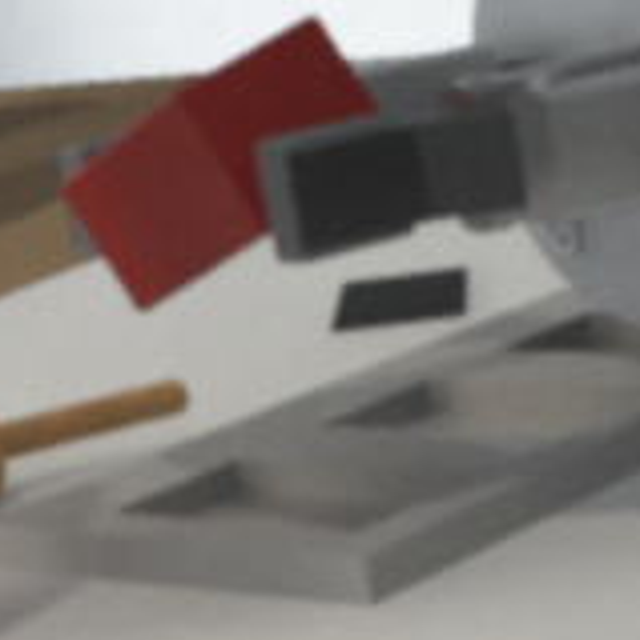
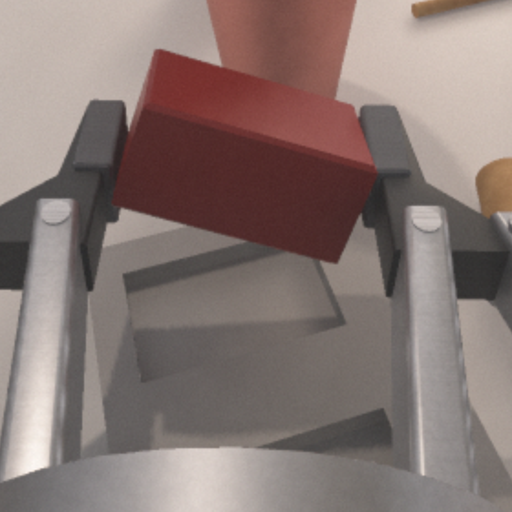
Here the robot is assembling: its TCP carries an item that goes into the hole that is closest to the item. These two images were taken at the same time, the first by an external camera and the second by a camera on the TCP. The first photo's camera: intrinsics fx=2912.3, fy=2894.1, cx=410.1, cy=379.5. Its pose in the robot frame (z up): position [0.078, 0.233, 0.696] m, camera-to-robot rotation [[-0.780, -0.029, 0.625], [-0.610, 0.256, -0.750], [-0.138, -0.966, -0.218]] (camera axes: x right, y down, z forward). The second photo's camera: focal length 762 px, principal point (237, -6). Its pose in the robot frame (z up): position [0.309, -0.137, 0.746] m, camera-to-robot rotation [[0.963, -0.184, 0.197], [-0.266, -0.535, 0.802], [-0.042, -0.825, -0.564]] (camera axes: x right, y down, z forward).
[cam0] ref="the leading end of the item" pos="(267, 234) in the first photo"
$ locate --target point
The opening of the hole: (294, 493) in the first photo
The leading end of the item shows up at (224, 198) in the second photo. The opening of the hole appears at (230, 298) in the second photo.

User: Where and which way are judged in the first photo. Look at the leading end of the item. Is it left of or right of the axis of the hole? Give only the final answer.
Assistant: right
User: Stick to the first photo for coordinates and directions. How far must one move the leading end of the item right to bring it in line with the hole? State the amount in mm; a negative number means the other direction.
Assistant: -2
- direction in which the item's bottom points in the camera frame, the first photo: [0.53, 0.84, 0.06]
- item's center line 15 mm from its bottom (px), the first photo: (205, 137)
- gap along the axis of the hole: 34 mm
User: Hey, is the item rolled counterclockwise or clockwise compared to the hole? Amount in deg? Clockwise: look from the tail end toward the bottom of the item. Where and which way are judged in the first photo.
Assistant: 16.4 deg clockwise
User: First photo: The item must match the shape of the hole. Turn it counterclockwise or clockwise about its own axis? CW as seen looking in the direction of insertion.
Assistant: counterclockwise
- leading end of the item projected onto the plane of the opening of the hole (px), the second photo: (233, 308)
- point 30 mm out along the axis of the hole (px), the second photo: (223, 204)
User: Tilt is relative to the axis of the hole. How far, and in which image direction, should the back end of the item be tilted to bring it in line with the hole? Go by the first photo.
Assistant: 23.8° to the right
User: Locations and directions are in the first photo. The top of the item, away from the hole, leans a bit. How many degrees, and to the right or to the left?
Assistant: 23.8° to the left
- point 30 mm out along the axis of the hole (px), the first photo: (260, 272)
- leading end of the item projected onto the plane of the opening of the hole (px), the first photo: (306, 487)
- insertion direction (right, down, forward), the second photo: [0.04, 0.82, 0.56]
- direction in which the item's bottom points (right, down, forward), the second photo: [-0.31, 0.90, 0.31]
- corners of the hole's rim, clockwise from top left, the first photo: (110, 512), (237, 458), (481, 473), (358, 532)
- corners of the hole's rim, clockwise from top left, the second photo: (122, 273), (304, 226), (347, 324), (141, 383)
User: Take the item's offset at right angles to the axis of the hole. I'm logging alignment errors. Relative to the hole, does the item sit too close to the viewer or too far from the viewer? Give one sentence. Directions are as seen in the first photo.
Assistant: It sits too far from the viewer.
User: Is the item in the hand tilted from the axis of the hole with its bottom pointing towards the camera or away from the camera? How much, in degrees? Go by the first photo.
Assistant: 10.2 deg towards
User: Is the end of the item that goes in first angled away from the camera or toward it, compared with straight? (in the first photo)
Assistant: toward
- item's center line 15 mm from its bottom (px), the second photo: (250, 130)
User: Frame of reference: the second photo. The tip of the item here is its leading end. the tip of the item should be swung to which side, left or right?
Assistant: right
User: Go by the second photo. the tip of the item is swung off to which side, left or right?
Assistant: left
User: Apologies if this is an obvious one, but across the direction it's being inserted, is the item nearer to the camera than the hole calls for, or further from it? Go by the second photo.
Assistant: nearer
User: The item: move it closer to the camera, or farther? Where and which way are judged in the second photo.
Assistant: Farther
